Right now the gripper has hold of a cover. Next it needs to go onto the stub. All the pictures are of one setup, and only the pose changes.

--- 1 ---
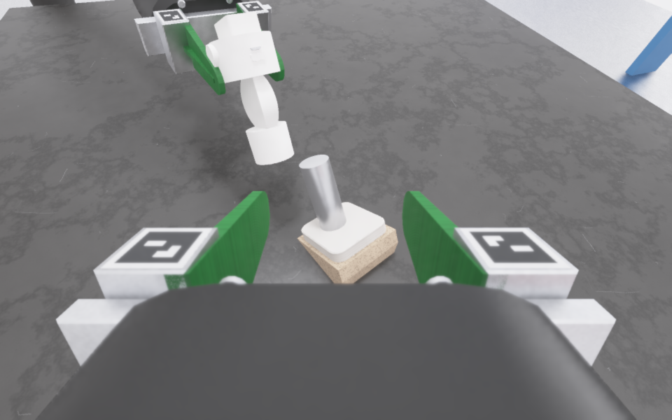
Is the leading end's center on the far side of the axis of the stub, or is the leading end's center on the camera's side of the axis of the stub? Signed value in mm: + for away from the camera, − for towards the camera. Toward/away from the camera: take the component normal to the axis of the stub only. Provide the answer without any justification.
+23.3

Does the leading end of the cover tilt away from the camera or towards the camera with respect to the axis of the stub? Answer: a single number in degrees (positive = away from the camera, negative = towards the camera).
-3
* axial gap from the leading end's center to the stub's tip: 3.6 mm

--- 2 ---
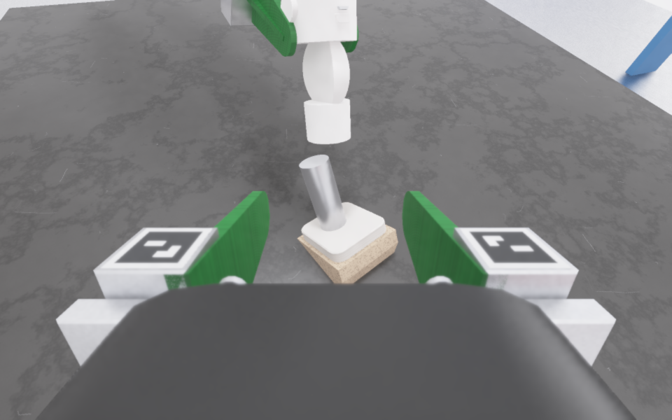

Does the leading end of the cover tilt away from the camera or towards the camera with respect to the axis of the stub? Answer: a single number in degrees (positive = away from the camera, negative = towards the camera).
-2
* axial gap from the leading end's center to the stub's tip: 12.8 mm

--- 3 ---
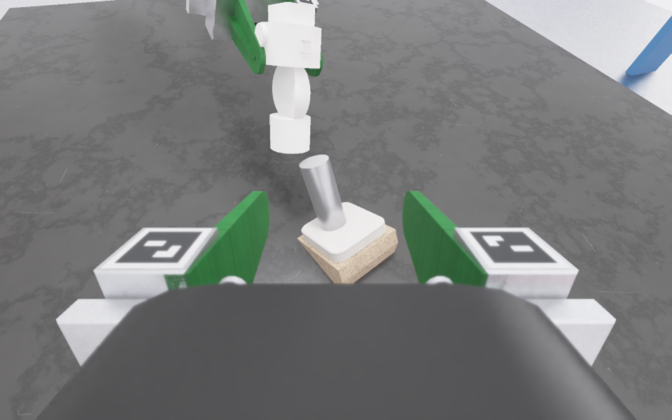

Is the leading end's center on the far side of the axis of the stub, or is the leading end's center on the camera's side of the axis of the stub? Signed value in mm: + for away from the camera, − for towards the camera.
+26.2

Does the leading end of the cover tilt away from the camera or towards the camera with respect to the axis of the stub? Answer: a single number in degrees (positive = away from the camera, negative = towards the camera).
-1
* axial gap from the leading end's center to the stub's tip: 6.1 mm

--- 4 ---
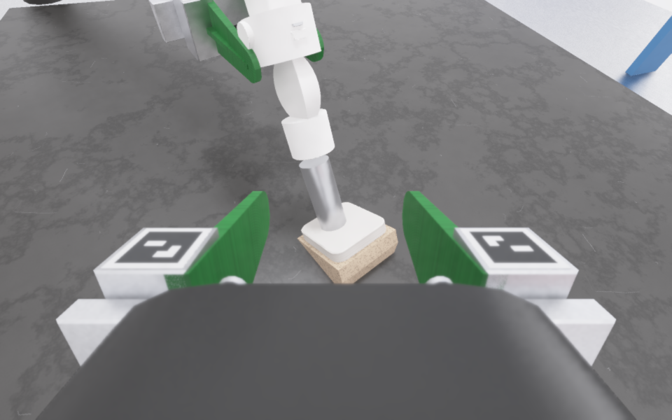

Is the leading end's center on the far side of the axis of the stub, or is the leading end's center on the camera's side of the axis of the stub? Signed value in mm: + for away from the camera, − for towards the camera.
-4.6

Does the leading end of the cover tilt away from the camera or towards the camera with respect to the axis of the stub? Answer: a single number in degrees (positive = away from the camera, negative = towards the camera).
-1
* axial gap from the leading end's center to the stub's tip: 8.5 mm

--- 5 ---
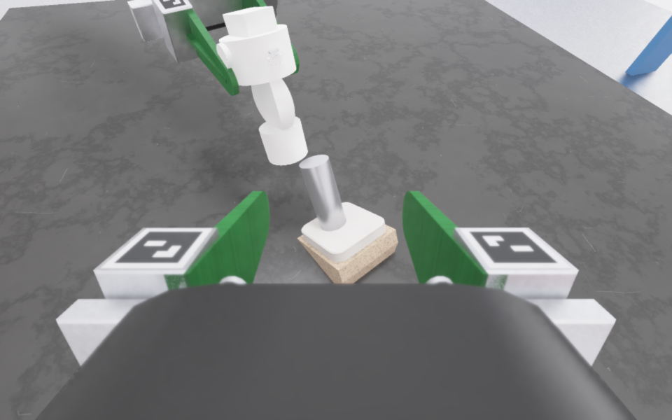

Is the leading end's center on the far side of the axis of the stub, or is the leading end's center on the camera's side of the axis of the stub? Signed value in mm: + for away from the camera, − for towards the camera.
+17.6

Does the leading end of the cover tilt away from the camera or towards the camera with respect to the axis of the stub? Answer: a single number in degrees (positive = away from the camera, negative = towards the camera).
+9
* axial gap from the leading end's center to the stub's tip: 4.3 mm

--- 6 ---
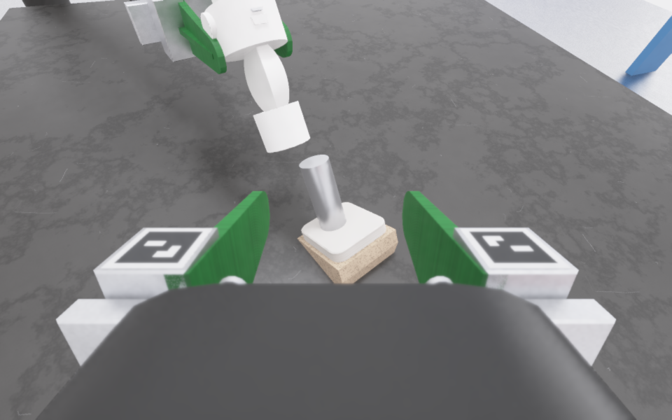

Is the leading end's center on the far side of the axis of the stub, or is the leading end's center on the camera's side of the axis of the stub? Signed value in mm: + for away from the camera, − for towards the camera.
-5.4

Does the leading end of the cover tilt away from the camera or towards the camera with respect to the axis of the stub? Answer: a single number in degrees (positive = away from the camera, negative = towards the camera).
-9
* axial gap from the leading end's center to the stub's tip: 17.9 mm

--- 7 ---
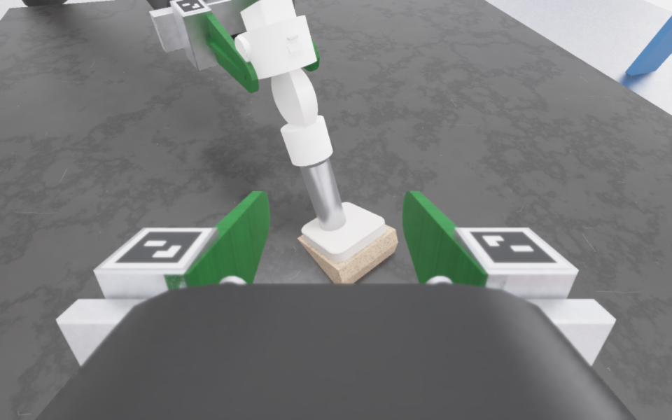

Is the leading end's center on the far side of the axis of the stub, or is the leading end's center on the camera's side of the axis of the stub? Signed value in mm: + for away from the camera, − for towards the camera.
0.0

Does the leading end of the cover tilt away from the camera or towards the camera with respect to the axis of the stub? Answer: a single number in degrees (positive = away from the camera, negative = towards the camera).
0
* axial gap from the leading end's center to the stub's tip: 3.6 mm

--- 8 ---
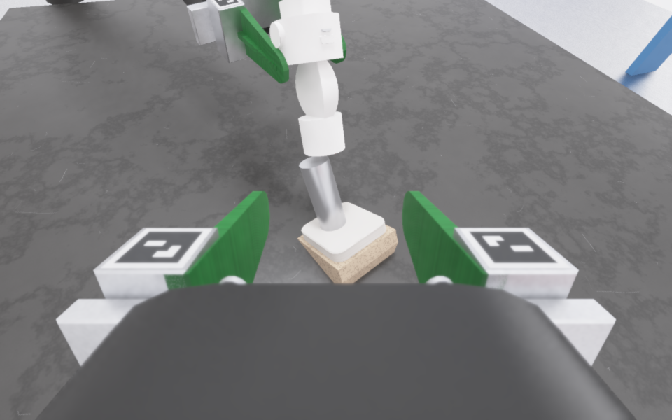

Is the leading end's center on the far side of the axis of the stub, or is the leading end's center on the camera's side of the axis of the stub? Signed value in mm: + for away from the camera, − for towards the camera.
+6.4

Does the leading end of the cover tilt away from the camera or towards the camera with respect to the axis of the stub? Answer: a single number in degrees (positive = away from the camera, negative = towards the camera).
-3
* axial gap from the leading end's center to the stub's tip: 3.4 mm
